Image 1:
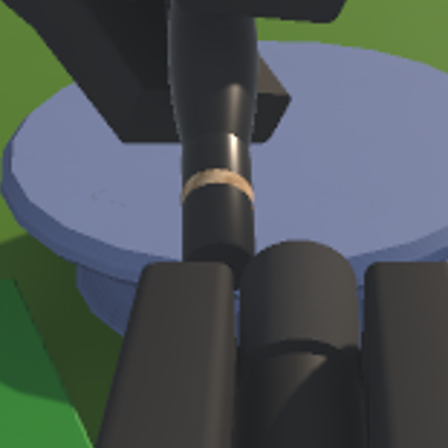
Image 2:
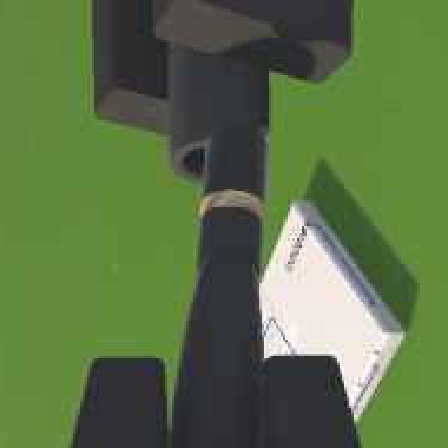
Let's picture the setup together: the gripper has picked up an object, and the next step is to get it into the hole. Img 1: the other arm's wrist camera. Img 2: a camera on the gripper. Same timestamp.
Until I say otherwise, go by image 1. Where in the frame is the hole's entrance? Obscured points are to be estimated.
[298, 287]
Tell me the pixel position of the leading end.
[219, 269]
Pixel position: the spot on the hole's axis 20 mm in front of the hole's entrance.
[297, 161]
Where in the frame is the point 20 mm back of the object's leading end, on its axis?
[215, 126]
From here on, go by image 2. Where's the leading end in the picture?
[237, 143]
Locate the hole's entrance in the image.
[215, 163]
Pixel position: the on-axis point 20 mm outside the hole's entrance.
[217, 328]
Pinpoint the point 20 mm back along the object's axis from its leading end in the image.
[225, 312]
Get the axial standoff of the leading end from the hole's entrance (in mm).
1.4
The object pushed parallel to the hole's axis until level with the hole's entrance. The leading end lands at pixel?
[237, 131]
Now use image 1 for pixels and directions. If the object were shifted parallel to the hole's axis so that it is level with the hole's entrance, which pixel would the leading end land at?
[218, 279]
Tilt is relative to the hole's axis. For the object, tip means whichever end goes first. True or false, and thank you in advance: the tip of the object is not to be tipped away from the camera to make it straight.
True
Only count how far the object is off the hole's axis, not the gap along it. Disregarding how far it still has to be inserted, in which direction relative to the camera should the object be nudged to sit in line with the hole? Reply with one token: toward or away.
away
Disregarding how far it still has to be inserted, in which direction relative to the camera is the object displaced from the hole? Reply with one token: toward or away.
toward
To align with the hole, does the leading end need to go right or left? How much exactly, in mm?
7.4 mm right
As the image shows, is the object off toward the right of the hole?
No
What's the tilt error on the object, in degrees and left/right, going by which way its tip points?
3° right
